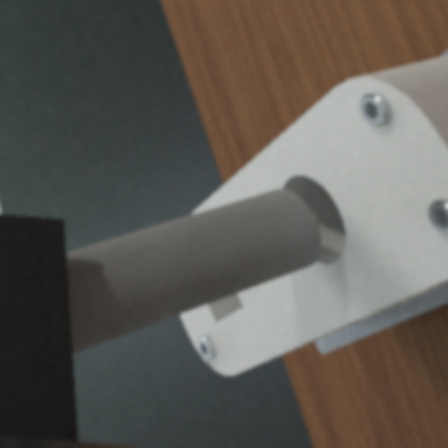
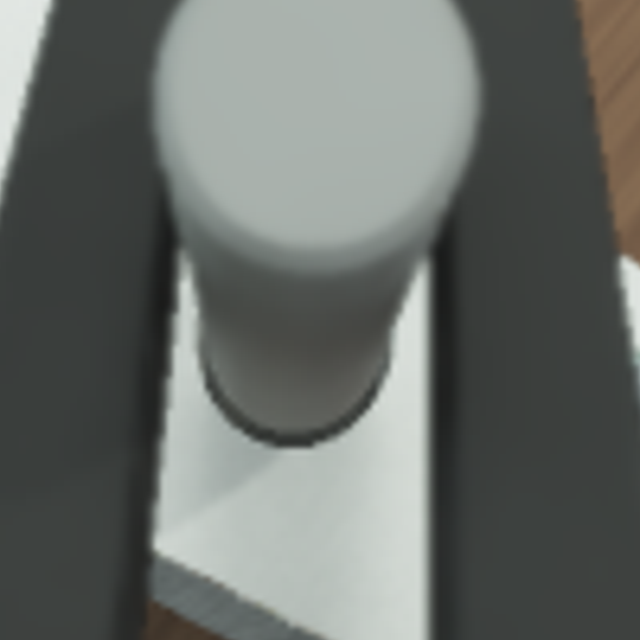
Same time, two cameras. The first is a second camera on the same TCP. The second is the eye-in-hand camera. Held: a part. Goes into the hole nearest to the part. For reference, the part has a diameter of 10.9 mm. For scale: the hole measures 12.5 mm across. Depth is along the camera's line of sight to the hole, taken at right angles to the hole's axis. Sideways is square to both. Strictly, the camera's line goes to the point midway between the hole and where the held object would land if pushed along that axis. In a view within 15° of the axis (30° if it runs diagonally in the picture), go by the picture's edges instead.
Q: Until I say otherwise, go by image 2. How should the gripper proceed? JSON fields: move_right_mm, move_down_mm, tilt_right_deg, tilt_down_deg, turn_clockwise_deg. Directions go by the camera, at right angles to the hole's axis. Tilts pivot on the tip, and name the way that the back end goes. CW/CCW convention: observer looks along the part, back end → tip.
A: {"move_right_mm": 0.0, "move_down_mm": -0.3, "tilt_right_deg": 0, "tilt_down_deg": 0, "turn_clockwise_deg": 0}
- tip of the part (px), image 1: (294, 226)
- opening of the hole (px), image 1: (311, 218)
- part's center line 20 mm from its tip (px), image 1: (178, 265)
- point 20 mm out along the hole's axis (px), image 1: (198, 256)
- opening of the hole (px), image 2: (295, 330)
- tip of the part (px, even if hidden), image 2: (295, 328)
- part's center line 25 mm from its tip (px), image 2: (300, 270)
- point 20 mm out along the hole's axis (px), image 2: (296, 284)
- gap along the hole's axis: 3.4 mm
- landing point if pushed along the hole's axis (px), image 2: (295, 335)
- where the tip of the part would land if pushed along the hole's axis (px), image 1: (312, 220)
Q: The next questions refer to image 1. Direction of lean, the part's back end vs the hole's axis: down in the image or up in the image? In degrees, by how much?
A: 0°
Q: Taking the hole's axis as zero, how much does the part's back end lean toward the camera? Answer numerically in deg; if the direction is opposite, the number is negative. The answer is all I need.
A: 1
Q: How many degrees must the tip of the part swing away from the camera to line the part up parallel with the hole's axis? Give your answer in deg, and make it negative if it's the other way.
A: -1
